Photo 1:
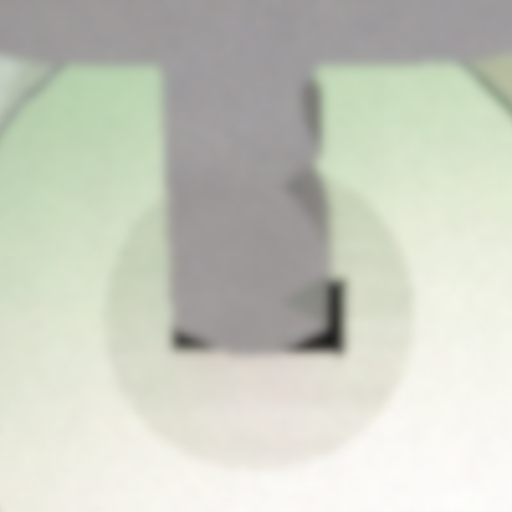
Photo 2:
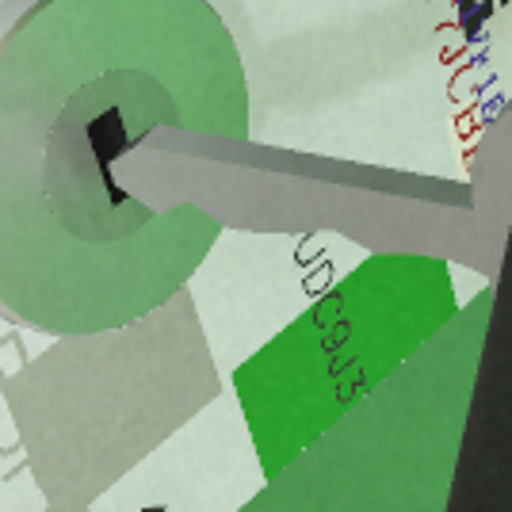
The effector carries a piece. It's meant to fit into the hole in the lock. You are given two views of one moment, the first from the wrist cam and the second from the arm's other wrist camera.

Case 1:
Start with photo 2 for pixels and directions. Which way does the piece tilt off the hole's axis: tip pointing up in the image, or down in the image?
down
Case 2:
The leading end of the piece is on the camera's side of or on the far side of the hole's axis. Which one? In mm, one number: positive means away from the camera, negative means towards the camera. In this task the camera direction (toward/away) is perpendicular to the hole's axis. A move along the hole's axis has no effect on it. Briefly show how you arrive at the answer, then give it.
Tip at (121, 163), hole at (114, 156)
Gap along the axis ≈ 1.4 mm
Pushed straight in, it lands at (107, 159)
Its miss has a component of 5.8 px towards the camera
Scale that way ≈ 10.96 px/mm
Offset = 5.8 / 10.96 = 0.5 mm
Answer: -0.5
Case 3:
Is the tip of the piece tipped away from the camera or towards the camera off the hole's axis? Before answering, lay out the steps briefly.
Tip at (121, 163)
20 mm back along its center line: (379, 214)
If it were straight, that would be at (340, 233)
The difference has a component of 36.8 px away from the camera
At about 10.12 px/mm, that's 36.8 / 10.12 = 3.6 mm
Its back end leans asin(3.6 / 20) = 10° that way, so its tip points towards the camera
Answer: towards
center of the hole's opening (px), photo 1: (259, 315)
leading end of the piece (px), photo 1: (253, 325)
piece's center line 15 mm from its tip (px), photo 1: (253, 175)
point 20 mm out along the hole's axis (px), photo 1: (219, 219)
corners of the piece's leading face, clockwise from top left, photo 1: (229, 296), (277, 296), (277, 354), (229, 354)
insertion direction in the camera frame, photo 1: [0.06, 0.30, 0.95]
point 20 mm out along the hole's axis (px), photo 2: (330, 224)
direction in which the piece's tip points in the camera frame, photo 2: [-0.93, -0.17, 0.33]
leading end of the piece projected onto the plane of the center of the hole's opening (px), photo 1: (255, 331)
